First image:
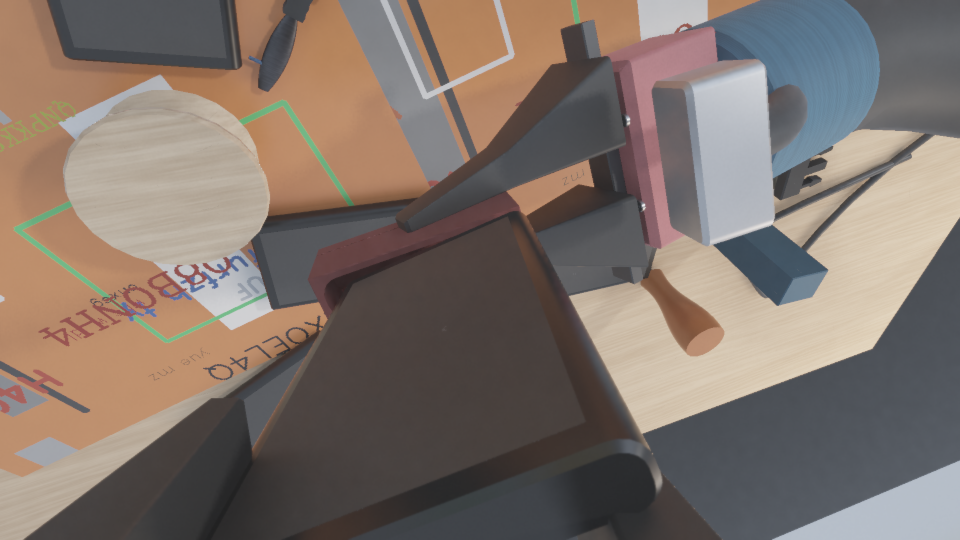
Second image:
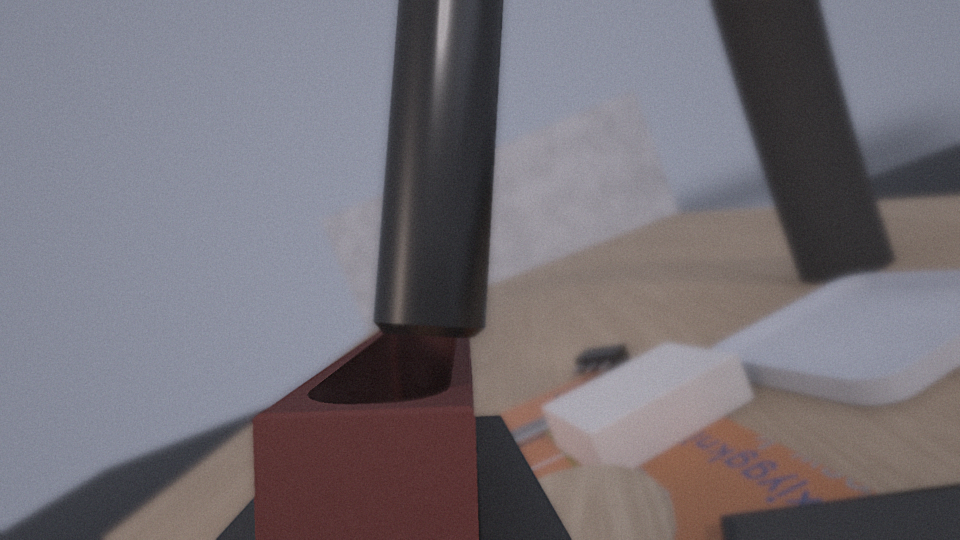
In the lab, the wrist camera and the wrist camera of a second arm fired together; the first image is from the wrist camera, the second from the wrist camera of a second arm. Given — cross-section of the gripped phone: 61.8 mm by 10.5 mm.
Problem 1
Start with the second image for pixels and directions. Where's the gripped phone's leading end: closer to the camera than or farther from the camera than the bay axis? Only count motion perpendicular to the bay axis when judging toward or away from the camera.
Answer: Closer

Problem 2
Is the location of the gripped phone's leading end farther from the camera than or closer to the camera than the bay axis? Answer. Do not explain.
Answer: Closer

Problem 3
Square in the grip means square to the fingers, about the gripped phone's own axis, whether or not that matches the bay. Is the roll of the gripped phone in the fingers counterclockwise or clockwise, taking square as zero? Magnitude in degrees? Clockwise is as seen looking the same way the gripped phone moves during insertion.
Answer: 24 deg counterclockwise

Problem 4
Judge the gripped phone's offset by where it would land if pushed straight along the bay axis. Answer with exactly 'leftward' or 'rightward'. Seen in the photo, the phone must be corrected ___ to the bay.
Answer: leftward

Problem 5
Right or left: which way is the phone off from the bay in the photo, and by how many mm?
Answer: Right, 1.9 mm

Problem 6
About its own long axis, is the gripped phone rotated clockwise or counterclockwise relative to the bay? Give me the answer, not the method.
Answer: Counterclockwise

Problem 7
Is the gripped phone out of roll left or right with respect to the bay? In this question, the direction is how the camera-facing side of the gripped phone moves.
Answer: Right

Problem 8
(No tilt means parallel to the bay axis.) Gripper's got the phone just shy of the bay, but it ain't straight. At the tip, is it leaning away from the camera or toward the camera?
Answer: Toward

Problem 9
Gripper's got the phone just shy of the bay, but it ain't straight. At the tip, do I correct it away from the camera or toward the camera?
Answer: Away
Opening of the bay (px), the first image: (424, 268)
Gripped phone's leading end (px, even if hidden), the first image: (437, 260)
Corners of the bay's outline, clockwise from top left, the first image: (318, 284), (514, 215), (525, 254), (336, 321)
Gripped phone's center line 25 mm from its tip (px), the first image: (433, 289)
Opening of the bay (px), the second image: (409, 347)
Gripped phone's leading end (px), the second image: (422, 330)
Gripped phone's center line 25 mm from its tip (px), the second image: (433, 160)
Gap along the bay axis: 3.2 mm
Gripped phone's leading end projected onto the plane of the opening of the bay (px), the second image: (422, 352)
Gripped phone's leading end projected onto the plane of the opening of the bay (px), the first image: (436, 257)

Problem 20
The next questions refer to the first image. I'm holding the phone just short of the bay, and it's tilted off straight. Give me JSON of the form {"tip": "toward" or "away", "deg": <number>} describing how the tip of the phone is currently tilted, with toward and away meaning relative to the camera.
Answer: {"tip": "away", "deg": 4}

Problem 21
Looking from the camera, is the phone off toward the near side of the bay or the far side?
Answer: Near side

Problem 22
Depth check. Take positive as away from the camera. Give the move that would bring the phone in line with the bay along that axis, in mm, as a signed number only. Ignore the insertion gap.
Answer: +3.1
